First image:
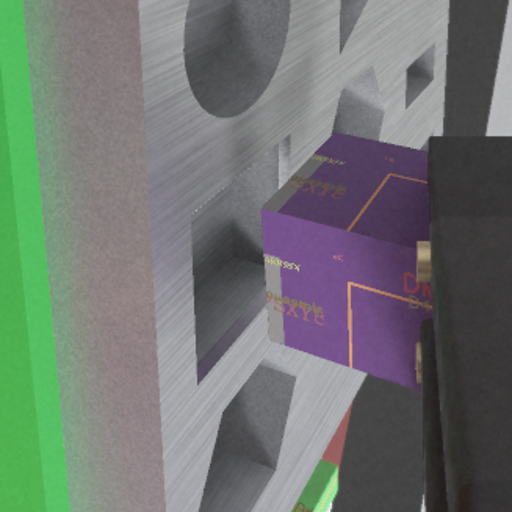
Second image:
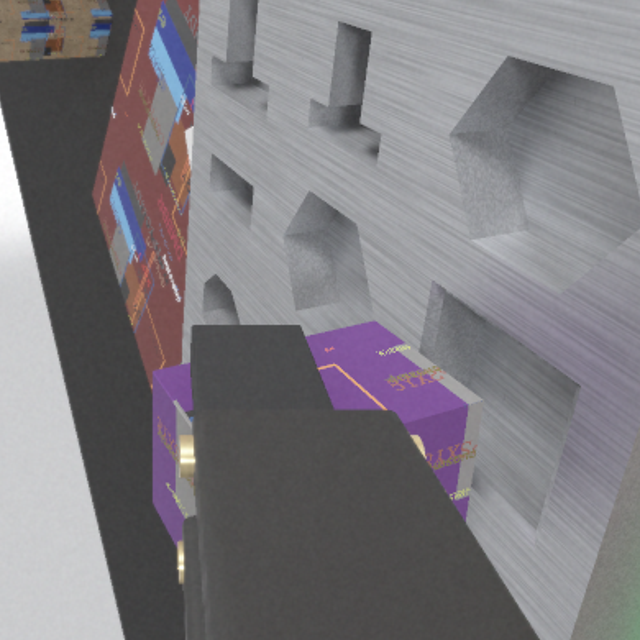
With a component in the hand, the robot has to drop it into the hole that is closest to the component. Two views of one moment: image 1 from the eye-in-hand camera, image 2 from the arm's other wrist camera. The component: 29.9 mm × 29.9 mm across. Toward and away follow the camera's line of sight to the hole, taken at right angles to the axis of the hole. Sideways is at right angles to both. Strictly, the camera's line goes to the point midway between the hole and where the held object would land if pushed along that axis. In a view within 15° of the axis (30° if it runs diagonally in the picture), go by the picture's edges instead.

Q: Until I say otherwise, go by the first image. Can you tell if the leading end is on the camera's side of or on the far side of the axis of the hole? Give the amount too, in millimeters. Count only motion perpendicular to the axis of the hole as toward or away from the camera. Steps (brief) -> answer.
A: The first image: leading end at (303, 229), hole at (247, 249)
The second image: leading end at (417, 422), hole at (480, 406)
Let g be the gap along the axis, d the offset away from the first image's camera, and s the offset downward in the first image
s ≈ -6.4 mm
In the first image it looks 9.7 mm out along the axis: 0.89 g + 0.45 d + 0.01 s = 9.7
In the second image it looks -0.1 mm across the axis (down is positive): -1.0 d - 0.09 s = -0.1
Solving: g = 10.6 mm, d = 0.7 mm
Answer: Far side, 0.7 mm
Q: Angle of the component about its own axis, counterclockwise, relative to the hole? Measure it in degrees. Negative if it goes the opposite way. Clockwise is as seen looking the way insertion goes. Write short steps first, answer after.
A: Across its leading end, its midline runs from (300, 166) to (305, 289)
Matched to the hole, that would run from (303, 163) to (303, 292)
So it's rolled about 4° counterclockwise
Answer: 4
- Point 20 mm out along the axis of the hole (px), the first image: (334, 273)
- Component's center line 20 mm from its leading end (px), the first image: (392, 253)
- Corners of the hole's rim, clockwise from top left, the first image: (197, 219), (286, 145), (286, 272), (203, 370)
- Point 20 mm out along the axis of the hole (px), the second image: (395, 429)
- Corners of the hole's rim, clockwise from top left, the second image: (437, 292), (568, 388), (528, 533), (413, 419)
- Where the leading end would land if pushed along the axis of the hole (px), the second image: (459, 411)
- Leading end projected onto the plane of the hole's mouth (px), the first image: (258, 218)
